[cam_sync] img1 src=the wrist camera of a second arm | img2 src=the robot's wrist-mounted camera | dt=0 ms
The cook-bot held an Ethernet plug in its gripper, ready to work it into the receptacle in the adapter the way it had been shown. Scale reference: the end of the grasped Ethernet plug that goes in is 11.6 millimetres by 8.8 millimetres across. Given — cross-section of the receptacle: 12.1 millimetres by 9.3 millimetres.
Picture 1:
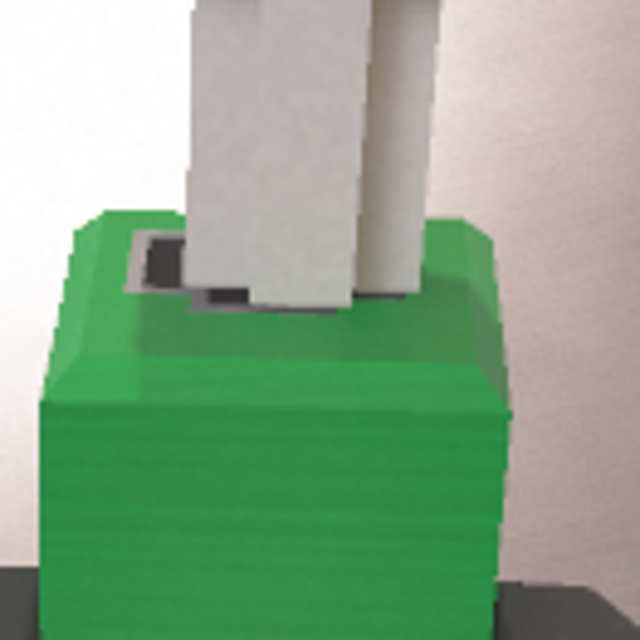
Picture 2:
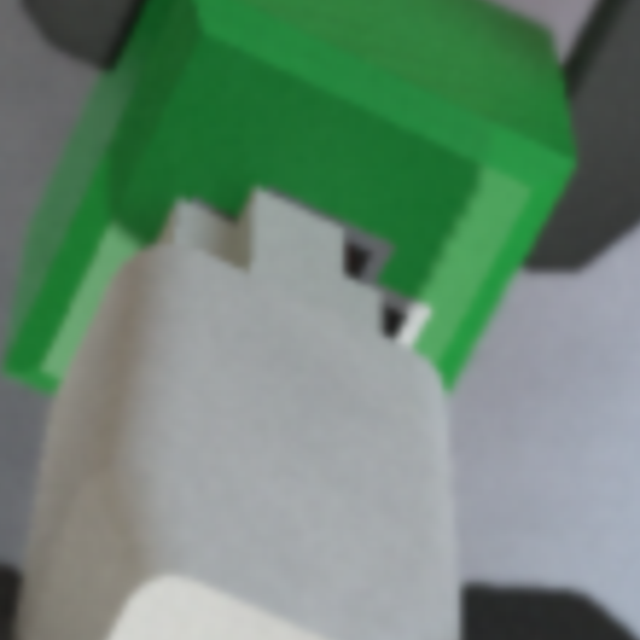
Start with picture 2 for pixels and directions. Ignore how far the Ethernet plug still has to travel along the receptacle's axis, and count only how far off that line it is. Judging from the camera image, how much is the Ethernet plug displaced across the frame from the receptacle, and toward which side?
1.3 mm toward the left

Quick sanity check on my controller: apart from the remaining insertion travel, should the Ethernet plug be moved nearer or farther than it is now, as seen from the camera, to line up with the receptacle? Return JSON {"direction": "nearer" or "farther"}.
{"direction": "farther"}
